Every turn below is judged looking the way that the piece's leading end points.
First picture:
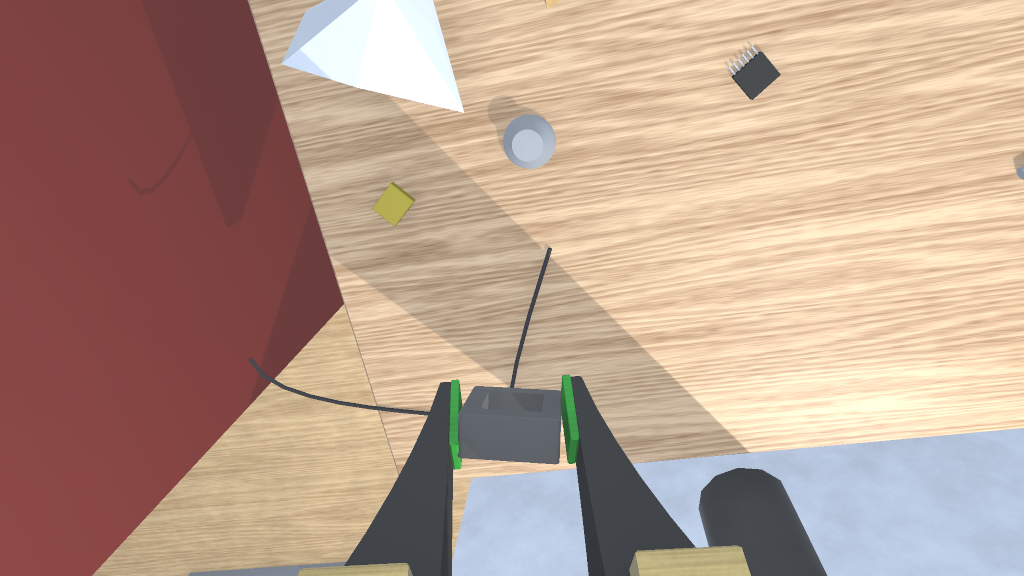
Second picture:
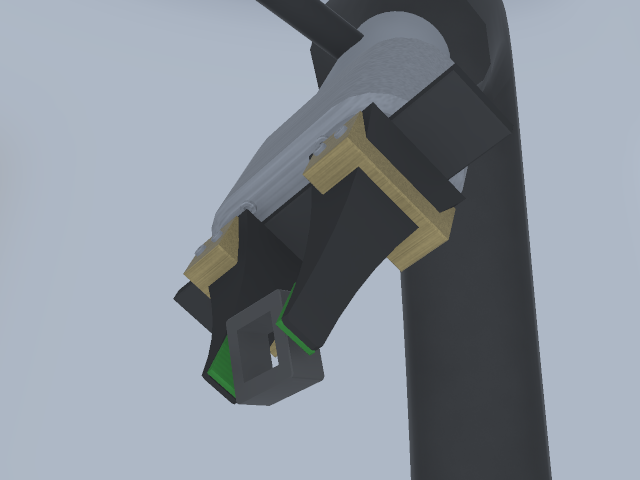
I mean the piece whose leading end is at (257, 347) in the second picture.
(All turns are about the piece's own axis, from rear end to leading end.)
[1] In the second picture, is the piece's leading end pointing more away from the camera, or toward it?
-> toward

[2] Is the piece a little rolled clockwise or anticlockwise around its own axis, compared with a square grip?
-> anticlockwise
